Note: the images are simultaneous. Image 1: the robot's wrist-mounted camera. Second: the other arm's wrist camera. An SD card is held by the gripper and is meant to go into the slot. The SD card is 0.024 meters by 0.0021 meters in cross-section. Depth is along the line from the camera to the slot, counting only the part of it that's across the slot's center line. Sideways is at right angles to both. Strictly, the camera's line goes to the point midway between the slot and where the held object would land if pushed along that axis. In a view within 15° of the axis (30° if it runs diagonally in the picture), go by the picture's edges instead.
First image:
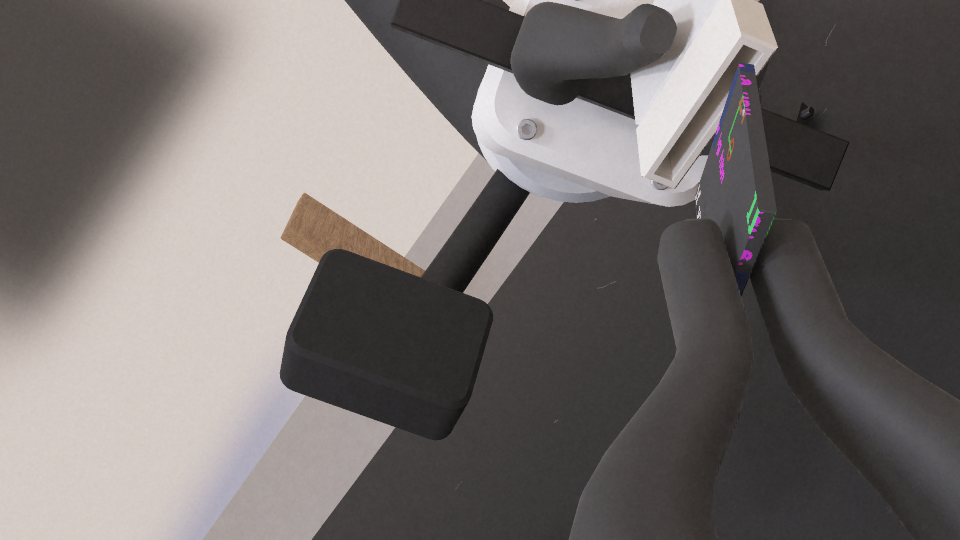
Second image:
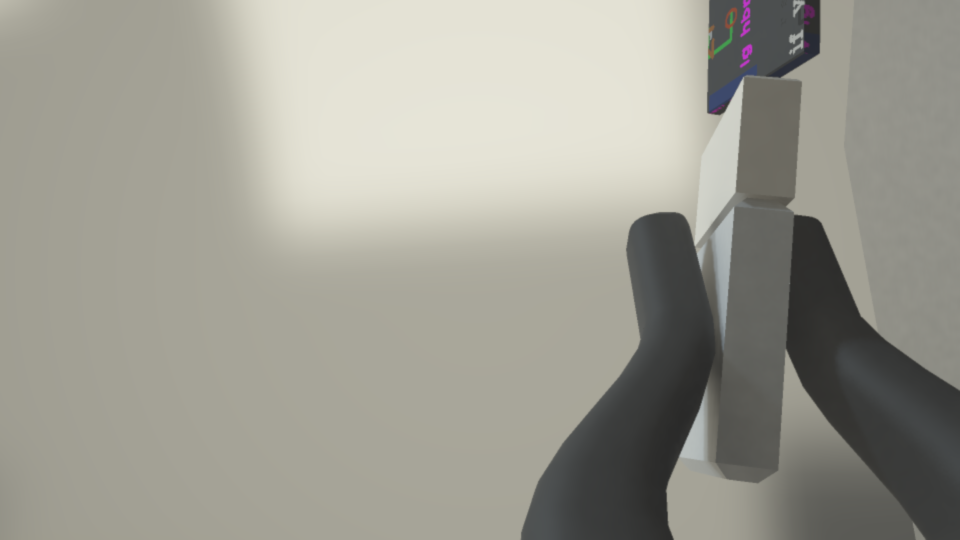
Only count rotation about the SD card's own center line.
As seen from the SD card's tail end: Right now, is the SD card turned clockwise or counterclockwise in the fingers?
clockwise
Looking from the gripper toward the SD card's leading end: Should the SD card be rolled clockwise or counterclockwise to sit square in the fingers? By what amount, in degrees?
5° counterclockwise
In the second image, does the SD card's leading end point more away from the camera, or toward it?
toward
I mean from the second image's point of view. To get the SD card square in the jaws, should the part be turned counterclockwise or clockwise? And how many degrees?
5° clockwise
